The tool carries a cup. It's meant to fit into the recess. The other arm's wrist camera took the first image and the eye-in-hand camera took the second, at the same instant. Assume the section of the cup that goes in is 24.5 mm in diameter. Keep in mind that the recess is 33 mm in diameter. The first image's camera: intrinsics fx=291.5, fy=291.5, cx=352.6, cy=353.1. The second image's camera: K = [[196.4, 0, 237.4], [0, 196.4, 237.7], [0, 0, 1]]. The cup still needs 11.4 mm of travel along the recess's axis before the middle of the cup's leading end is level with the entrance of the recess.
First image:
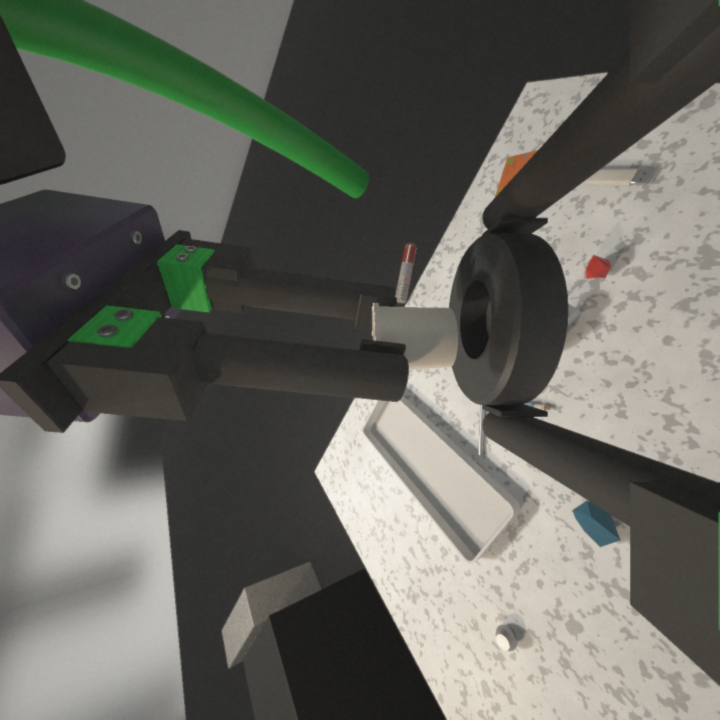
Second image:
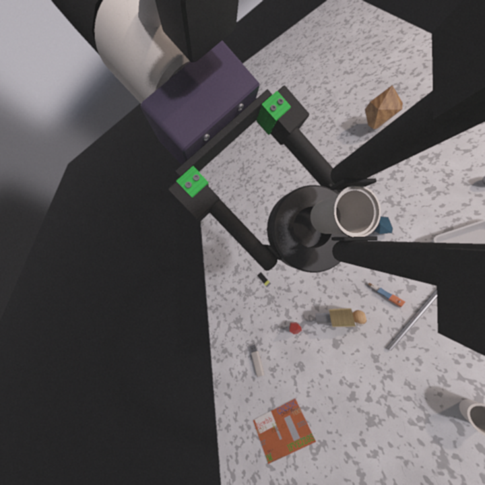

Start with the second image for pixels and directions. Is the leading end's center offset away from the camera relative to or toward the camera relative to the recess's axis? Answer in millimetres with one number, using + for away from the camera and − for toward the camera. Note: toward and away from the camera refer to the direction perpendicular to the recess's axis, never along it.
5
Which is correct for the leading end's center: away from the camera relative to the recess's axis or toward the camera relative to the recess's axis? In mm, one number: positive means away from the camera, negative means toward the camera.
5
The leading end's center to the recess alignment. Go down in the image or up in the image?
down
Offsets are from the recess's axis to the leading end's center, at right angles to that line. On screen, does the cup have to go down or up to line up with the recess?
Down
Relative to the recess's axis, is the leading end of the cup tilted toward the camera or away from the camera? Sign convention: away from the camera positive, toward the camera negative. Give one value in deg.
-2
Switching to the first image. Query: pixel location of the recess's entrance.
(473, 320)
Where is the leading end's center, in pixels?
(448, 337)
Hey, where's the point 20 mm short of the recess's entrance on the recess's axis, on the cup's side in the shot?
(426, 320)
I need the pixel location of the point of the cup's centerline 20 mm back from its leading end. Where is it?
(400, 339)
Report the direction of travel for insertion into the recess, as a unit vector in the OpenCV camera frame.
[1.00, 0.00, -0.01]
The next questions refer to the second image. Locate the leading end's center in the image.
(325, 216)
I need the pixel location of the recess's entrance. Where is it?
(313, 227)
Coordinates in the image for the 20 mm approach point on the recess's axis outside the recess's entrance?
(328, 225)
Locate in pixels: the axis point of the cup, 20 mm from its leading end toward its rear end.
(344, 213)
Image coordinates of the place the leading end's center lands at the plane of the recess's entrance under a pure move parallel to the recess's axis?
(317, 218)
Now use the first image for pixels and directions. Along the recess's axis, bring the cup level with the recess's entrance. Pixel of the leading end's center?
(476, 337)
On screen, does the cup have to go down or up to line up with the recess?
Up
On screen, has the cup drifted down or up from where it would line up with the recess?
Down
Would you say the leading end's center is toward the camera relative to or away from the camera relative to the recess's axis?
toward
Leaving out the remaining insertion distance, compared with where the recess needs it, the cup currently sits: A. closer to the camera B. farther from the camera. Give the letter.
A
